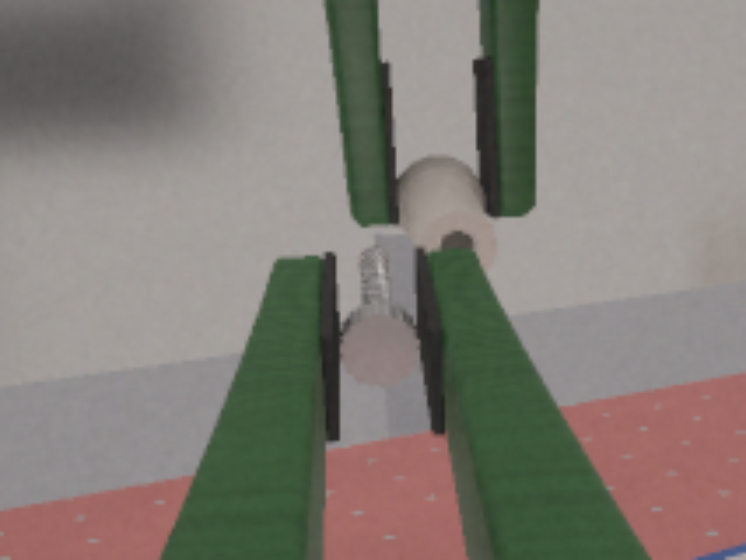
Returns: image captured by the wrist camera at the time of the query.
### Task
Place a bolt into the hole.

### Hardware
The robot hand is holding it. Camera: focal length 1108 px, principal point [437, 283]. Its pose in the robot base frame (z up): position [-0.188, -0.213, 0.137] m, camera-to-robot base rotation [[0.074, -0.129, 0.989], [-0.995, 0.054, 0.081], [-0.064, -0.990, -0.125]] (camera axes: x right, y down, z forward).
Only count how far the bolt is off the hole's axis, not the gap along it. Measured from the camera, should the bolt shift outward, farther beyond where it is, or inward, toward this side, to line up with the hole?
Outward
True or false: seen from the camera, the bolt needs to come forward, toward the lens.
False
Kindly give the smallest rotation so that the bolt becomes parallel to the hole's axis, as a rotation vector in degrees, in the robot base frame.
[-1, 0, 3]
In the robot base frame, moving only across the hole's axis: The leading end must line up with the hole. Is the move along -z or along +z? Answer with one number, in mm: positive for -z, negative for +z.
1.6
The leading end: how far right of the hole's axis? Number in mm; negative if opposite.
-11.9
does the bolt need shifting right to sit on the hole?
yes
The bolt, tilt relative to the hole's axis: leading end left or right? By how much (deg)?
right, 3 degrees
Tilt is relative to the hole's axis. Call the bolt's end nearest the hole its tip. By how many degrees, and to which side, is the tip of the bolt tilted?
3° to the right
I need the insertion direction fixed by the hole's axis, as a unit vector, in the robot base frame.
[0.94, 0.18, 0.28]
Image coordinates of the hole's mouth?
[458, 249]
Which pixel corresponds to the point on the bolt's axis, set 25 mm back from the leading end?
[378, 334]
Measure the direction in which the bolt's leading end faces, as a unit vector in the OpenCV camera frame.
[-0.08, -0.39, 0.92]
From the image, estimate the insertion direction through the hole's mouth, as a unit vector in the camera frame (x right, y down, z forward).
[-0.13, -0.39, 0.91]
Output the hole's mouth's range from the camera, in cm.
16.2 cm
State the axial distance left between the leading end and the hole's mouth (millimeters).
4.7 mm
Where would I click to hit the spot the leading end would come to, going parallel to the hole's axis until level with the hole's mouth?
[370, 245]
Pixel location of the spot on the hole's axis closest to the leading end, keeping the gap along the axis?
[463, 261]
